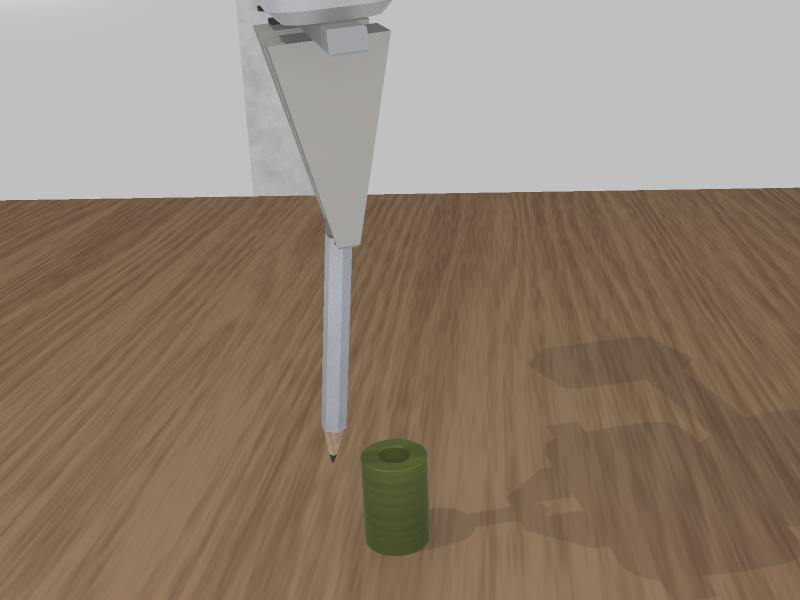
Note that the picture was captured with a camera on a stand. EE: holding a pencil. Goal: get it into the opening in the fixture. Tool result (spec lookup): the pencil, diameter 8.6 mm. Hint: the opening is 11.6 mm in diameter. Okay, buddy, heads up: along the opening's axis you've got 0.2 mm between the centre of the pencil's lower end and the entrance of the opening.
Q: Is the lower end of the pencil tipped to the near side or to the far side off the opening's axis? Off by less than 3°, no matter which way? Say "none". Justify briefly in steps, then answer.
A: Lower end at (333, 462)
50 mm back along its center line: (336, 329)
If it were straight, that would be at (323, 326)
The difference has a component of 3.6 px to the near side
At about 1.08 px/mm, that's 3.6 / 1.08 = 3.3 mm
Its top leans asin(3.3 / 50) = 4° that way, so its lower end points to the far side
So: Far side

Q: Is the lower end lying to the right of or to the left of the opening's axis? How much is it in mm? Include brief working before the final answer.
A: Lower end at (333, 462), opening at (393, 454)
Gap along the axis ≈ 0.2 mm
Pushed straight in, it lands at (333, 462)
Its miss has a component of 61.3 px left
Scale that way ≈ 2.89 px/mm
Offset = 61.3 / 2.89 = 21.2 mm
So: Left, 21.2 mm

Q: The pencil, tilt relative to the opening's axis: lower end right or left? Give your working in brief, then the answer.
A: Lower end at (333, 462)
50 mm back along its center line: (336, 329)
If it were straight, that would be at (323, 326)
The difference has a component of 12.9 px right
At about 3.09 px/mm, that's 12.9 / 3.09 = 4.2 mm
Its top leans asin(4.2 / 50) = 5° that way, so its lower end points left
So: Left

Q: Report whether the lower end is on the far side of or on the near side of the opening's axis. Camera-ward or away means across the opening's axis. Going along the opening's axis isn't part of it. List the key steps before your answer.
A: Lower end at (333, 462), opening at (393, 454)
Gap along the axis ≈ 0.2 mm
Pushed straight in, it lands at (333, 462)
Its miss has a component of 4.3 px to the near side
Scale that way ≈ 1.41 px/mm
Offset = 4.3 / 1.41 = 3.0 mm
So: Near side
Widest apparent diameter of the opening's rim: 33 px
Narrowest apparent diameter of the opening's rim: 16 px
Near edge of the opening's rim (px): (394, 462)
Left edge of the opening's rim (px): (377, 455)
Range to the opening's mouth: 32.0 cm
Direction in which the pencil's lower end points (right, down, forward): [-0.05, 0.92, 0.38]
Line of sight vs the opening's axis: 61°
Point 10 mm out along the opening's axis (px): (392, 428)
